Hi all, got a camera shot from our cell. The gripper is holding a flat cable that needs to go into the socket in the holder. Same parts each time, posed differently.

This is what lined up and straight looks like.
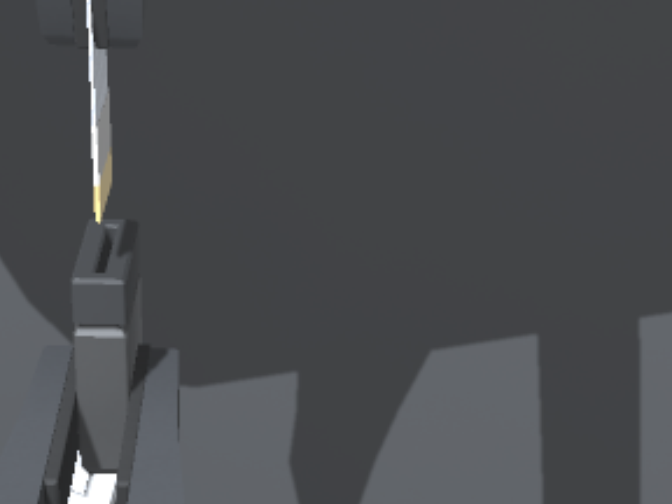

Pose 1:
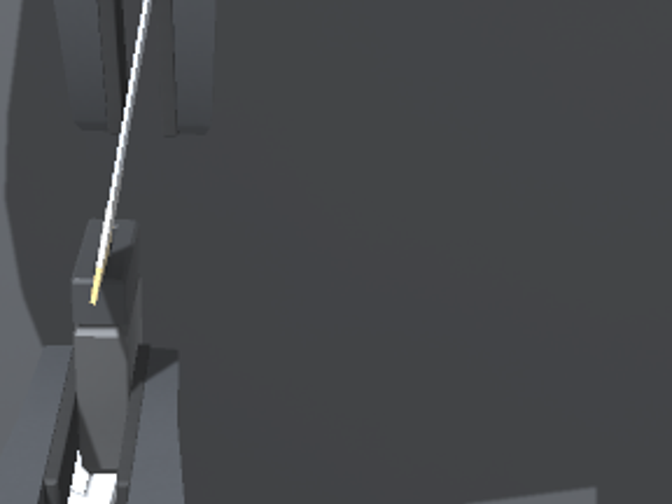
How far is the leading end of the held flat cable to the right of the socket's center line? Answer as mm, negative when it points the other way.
-1
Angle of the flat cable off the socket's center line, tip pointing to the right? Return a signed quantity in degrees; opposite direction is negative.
-11
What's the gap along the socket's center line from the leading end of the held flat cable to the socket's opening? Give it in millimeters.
0 mm

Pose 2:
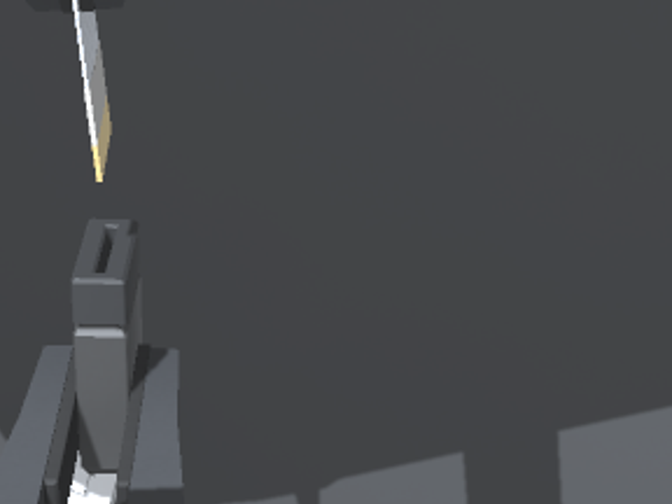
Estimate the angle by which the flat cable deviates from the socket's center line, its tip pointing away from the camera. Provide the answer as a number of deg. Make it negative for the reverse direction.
6
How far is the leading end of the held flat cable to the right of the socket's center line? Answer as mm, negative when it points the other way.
0
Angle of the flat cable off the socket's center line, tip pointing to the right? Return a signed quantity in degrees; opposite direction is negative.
5
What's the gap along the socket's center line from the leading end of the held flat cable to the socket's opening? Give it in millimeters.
9 mm

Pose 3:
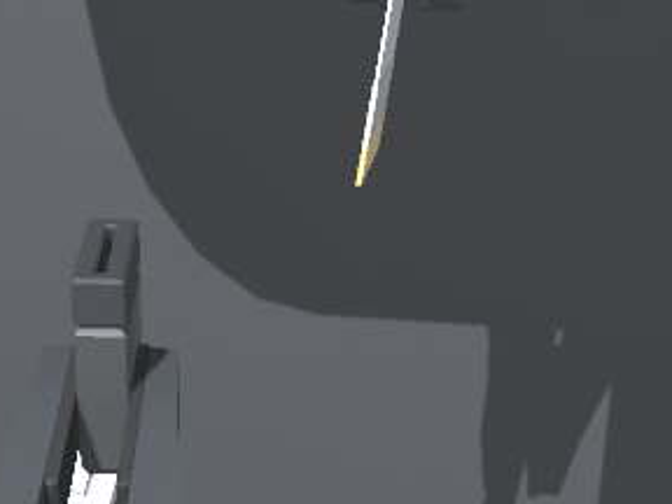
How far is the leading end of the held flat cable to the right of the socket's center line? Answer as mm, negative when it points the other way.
28
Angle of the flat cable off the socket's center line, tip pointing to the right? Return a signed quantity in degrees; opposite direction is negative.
-7
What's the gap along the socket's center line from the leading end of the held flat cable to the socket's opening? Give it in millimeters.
12 mm

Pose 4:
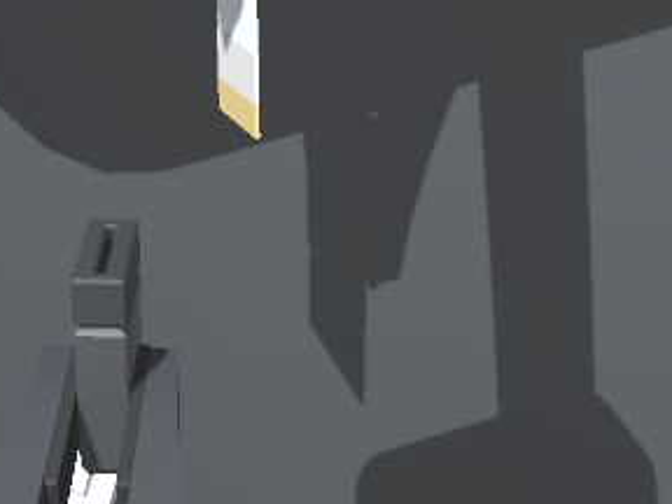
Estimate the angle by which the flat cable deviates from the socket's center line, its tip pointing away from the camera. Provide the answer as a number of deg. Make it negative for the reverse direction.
0
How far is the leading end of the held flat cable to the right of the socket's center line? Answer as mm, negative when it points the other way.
16
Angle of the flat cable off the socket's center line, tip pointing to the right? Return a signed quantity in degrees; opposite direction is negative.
1
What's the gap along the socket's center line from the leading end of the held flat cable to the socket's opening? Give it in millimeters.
5 mm

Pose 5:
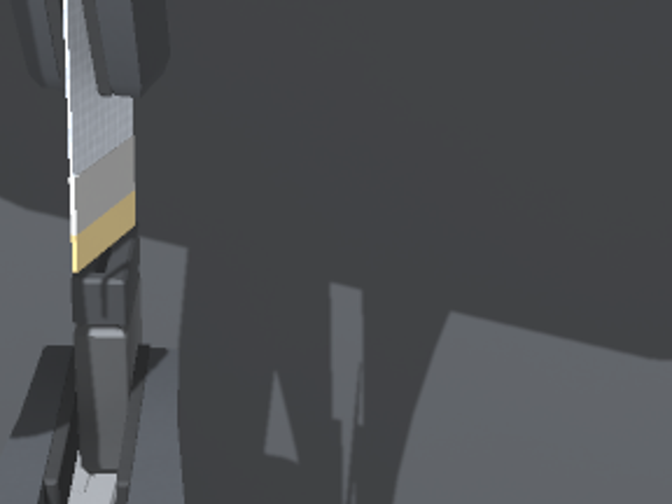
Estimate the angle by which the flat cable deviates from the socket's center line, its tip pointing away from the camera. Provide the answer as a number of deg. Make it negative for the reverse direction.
3
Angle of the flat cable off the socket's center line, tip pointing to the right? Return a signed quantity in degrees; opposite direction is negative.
-1
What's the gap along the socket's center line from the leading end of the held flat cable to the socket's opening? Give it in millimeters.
3 mm

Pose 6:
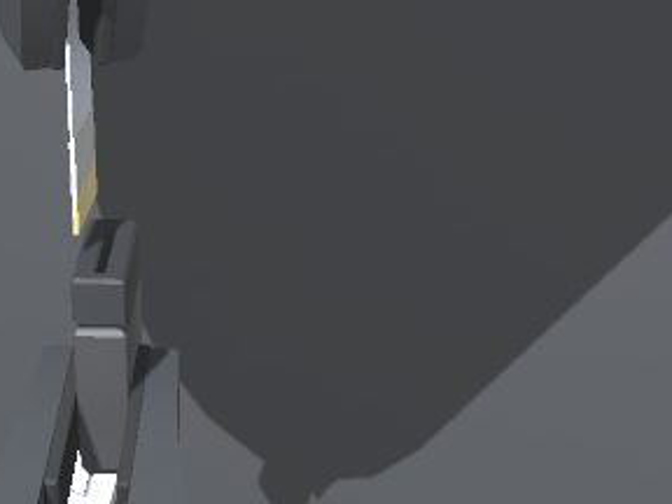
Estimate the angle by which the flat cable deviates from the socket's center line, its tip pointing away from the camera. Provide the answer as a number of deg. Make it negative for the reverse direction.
0
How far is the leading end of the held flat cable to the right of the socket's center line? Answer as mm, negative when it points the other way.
-2
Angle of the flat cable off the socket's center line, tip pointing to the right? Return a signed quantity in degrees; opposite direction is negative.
0
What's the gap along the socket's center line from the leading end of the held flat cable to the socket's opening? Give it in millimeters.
2 mm

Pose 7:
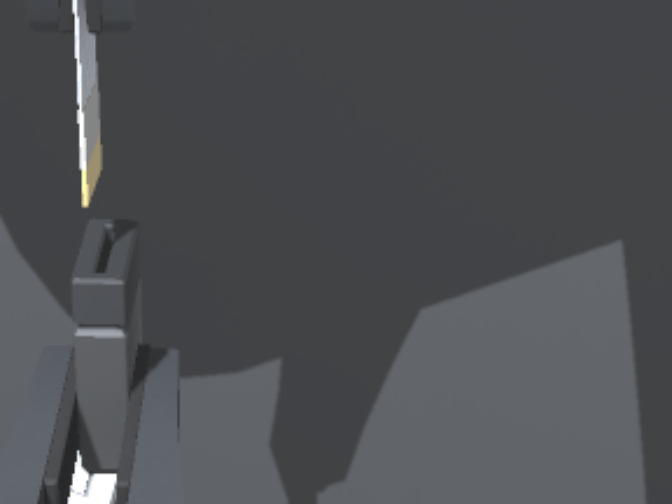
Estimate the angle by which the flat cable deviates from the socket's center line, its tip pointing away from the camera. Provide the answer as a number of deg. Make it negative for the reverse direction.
-1
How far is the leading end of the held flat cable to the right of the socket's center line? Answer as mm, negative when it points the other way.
-1
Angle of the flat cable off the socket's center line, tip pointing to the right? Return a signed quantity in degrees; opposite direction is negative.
0
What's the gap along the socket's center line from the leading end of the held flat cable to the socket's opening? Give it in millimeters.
6 mm
